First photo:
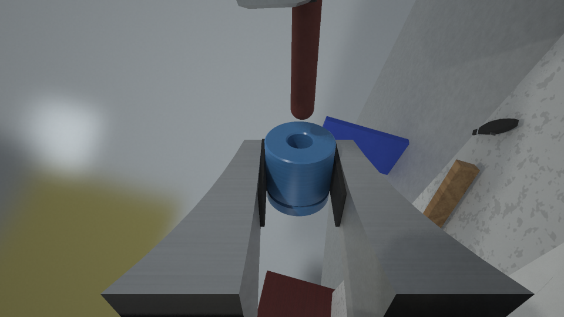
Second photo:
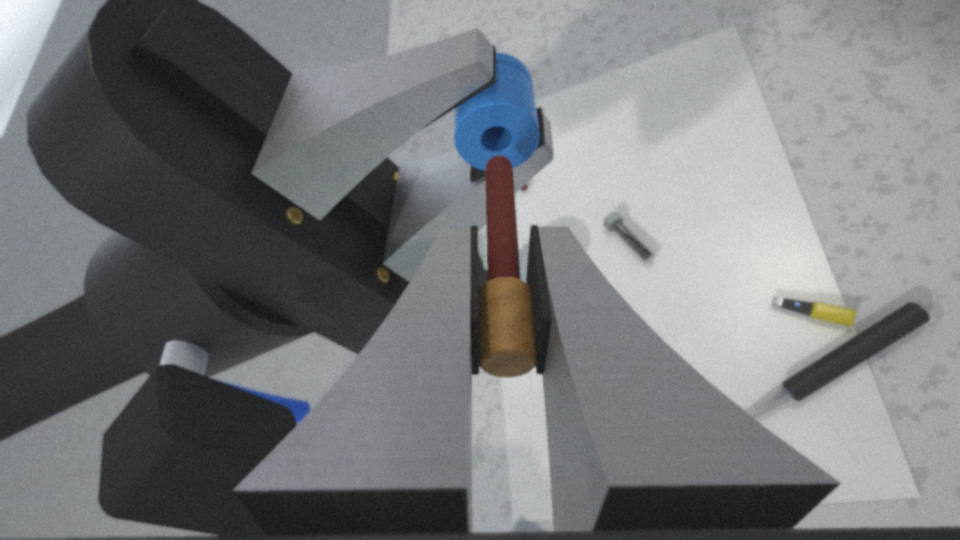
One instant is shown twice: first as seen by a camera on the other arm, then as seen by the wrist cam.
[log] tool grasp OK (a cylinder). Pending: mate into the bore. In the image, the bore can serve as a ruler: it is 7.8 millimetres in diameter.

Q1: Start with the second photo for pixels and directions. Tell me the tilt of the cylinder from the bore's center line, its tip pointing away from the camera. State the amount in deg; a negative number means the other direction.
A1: 0
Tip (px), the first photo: [301, 117]
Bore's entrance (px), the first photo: [300, 139]
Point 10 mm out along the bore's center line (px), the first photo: [301, 111]
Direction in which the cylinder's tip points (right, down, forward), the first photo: [0.00, 0.77, 0.64]
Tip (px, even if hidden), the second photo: [498, 160]
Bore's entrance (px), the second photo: [496, 140]
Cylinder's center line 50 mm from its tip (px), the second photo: [506, 339]
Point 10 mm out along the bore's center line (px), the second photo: [498, 166]
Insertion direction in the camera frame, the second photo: [-0.01, -0.79, 0.61]
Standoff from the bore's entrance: 7.7 mm
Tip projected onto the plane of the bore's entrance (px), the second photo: [497, 140]
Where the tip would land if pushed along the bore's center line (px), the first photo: [300, 139]
